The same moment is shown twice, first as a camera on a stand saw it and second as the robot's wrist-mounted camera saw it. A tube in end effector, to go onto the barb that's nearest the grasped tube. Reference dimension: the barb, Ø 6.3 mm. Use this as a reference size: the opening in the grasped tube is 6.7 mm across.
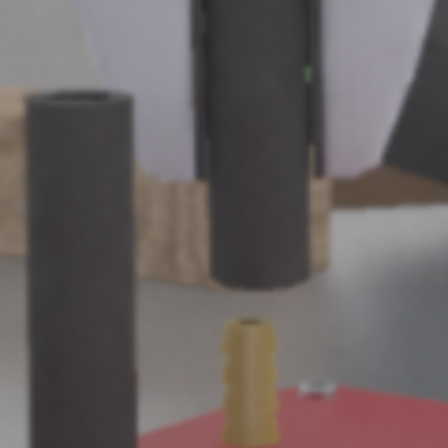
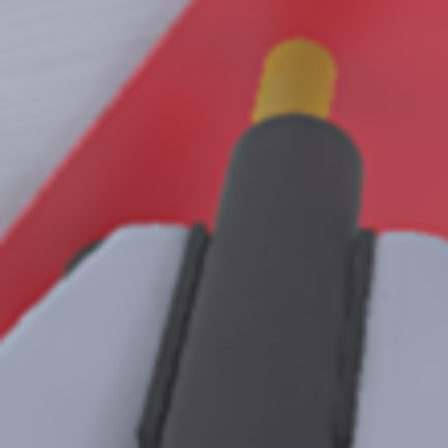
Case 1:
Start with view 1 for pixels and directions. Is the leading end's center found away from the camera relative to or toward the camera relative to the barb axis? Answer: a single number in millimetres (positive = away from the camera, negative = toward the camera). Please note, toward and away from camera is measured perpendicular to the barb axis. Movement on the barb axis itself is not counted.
-0.1
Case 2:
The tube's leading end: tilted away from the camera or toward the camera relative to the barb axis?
Away
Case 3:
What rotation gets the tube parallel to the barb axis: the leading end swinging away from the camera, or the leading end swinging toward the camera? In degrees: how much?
Toward, 4 degrees
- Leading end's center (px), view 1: (260, 278)
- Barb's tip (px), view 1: (248, 321)
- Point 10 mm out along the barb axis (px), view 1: (247, 229)
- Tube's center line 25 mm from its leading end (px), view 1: (256, 48)
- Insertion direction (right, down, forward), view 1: [0.01, 1.00, 0.09]
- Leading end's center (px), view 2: (297, 169)
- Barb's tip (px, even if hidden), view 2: (286, 139)
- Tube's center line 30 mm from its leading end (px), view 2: (253, 421)
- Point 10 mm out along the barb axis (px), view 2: (274, 200)
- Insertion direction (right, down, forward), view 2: [-0.06, -0.36, 0.93]
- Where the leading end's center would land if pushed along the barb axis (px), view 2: (302, 140)
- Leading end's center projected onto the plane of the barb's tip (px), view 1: (260, 321)
